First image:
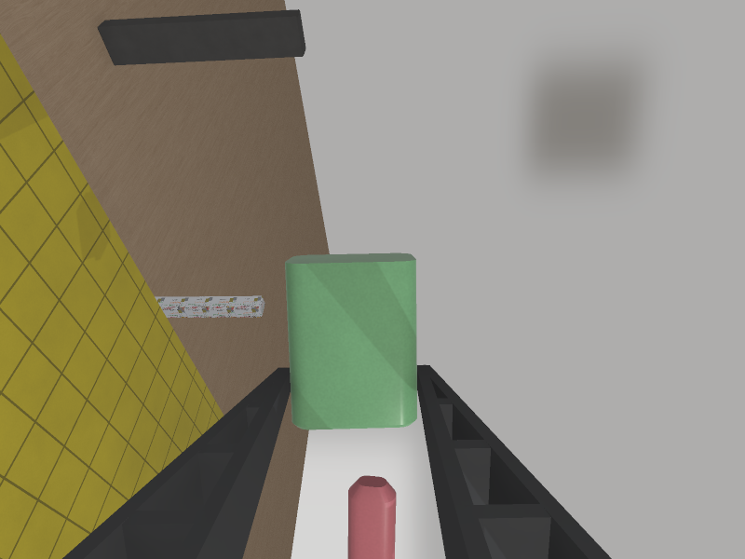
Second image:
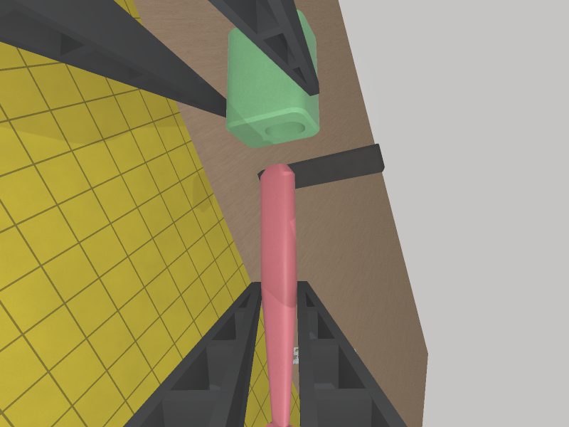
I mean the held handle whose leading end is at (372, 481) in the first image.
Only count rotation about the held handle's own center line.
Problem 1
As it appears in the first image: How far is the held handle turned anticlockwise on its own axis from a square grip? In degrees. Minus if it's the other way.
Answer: -31

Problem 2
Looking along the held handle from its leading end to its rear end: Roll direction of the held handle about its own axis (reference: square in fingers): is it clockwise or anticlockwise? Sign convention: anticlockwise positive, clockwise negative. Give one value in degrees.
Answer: -31

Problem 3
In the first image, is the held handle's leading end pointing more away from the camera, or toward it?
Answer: toward
